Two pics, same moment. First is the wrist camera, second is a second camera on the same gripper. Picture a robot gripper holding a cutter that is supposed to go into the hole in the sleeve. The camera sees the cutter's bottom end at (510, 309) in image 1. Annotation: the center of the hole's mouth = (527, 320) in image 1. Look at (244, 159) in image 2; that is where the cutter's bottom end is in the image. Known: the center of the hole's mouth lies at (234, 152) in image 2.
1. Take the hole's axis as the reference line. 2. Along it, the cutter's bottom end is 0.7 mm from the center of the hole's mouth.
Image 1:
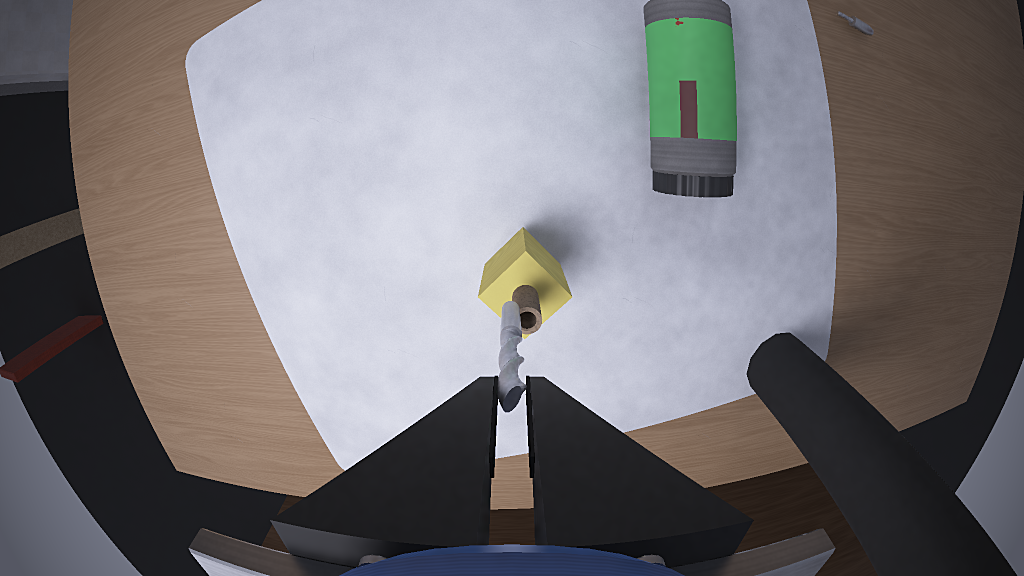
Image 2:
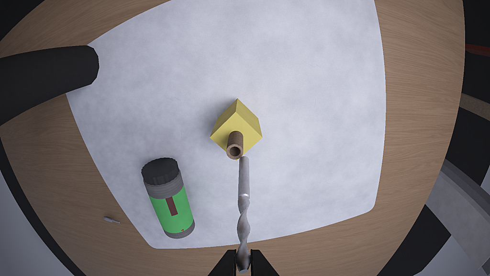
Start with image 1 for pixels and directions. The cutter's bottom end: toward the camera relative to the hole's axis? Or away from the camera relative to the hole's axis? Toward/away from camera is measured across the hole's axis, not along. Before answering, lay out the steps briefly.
Image 1: leading end at (510, 309), hole at (527, 320)
Image 2: leading end at (244, 159), hole at (234, 152)
Let g be the gap along the axis, d the offset away from image 1's camera, and s the offset to the right in image 1
s ≈ -7.6 mm
In image 1 it looks -6.2 mm out along the axis: 0.43 g + 0.9 d + 0.04 s = -6.2
In image 2 it looks 5.4 mm out along the axis: 0.46 g - 0.88 d + 0.12 s = 5.4
Solving: g = 0.6 mm, d = -6.8 mm
Answer: toward
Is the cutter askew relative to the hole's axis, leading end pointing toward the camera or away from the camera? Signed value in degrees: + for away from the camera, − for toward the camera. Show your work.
If it were straight, the cutter would be seen about 23° from end-on
It's seen about 14° from end-on
Its rear end leans 23 - 14 = 9° toward the camera, so its leading end points away from the camera
Answer: 9
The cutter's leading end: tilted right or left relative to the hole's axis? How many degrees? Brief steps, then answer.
Leading end at (510, 309)
50 mm back along its center line: (511, 342)
If it were straight, that would be at (510, 364)
The difference has a component of 2.0 px right
At about 2.81 px/mm, that's 2.0 / 2.81 = 0.7 mm
Its rear end leans asin(0.7 / 50) = 1° that way, so its leading end points left
Answer: left, 1 degree
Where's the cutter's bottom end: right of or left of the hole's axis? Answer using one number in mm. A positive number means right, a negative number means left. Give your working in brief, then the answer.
Leading end at (510, 309), hole at (527, 320)
Gap along the axis ≈ 0.7 mm
Pushed straight in, it lands at (510, 308)
Its miss has a component of 16.1 px left
Scale that way ≈ 2.11 px/mm
Offset = 16.1 / 2.11 = 7.6 mm
Answer: -7.6
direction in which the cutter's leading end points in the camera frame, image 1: [-0.01, -0.19, 0.98]
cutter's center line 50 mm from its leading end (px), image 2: (243, 206)
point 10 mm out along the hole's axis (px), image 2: (234, 157)
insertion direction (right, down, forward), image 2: [-0.01, -0.40, 0.92]
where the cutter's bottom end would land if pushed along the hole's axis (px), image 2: (244, 158)
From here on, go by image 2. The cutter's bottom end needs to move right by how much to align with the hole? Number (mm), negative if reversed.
-8.2
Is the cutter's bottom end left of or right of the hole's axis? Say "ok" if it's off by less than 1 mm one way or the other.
right
